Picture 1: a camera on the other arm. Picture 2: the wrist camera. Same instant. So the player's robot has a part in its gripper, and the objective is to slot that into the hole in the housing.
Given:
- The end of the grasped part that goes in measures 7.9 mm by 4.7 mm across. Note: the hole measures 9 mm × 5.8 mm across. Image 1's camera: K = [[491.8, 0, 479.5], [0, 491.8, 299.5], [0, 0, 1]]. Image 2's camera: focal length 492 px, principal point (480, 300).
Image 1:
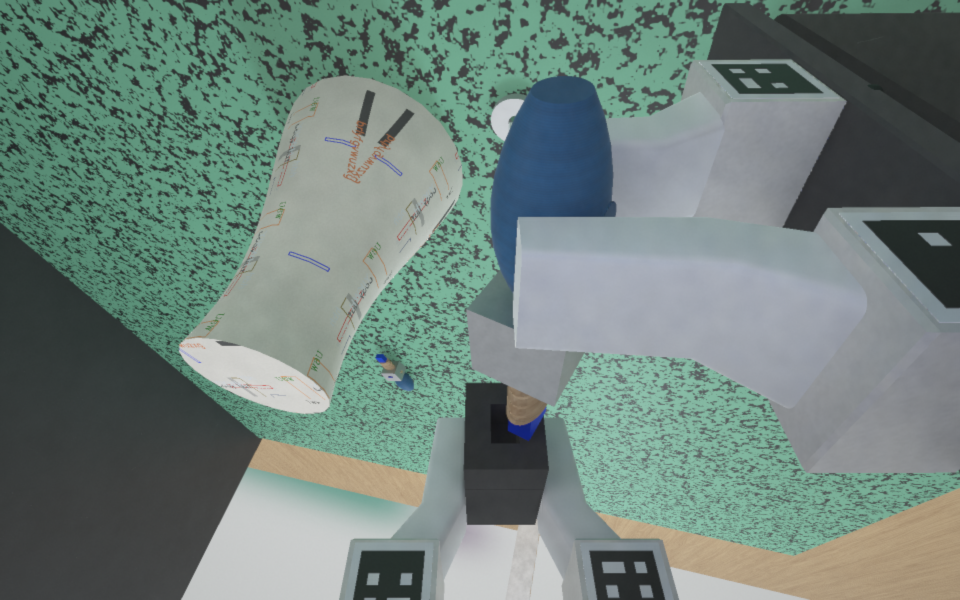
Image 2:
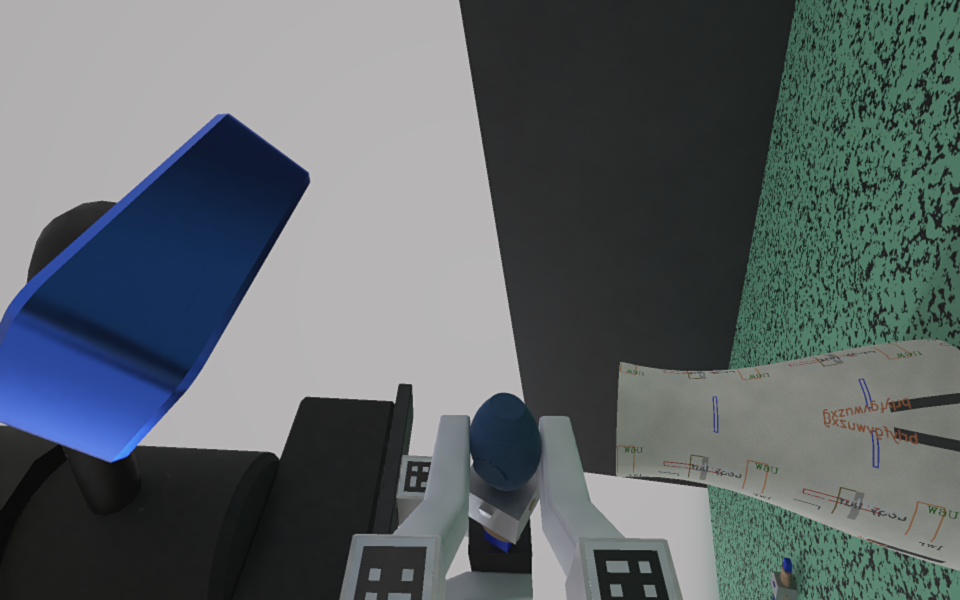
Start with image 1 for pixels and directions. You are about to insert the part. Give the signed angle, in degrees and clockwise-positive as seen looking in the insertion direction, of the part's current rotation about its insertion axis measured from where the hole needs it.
+30.5°

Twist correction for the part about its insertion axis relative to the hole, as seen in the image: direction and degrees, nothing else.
counterclockwise 30.5°

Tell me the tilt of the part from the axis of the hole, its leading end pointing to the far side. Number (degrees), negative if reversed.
-3.6

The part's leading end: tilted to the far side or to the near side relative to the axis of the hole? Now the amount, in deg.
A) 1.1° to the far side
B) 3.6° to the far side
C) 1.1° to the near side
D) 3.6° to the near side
D

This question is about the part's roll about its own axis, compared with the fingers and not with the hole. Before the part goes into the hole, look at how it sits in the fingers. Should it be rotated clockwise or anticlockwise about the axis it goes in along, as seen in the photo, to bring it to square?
It should be rotated anticlockwise.

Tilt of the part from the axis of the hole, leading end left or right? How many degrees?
1.0° right

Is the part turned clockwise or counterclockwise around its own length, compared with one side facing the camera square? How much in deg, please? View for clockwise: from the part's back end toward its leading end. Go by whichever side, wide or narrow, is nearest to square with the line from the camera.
21.2° clockwise

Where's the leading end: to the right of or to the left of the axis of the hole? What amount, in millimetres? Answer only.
4.6 mm right
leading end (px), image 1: (527, 422)
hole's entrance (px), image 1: (504, 423)
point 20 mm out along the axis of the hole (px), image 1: (508, 368)
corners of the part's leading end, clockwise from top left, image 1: (525, 403), (545, 412), (528, 442), (507, 431)
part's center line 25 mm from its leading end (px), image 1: (535, 342)
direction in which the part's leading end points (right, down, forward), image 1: [0.01, 0.72, 0.69]
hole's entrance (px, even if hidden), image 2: (499, 525)
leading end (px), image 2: (499, 539)
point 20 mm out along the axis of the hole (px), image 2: (497, 495)
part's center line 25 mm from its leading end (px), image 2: (501, 499)
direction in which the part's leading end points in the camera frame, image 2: [0.00, 0.76, 0.65]
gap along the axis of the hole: 0.8 mm
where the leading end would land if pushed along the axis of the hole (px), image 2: (499, 540)
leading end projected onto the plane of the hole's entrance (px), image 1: (526, 423)

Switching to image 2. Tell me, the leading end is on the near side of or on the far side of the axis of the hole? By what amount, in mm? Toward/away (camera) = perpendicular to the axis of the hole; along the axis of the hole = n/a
4.6 mm to the near side

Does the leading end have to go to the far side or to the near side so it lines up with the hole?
far side
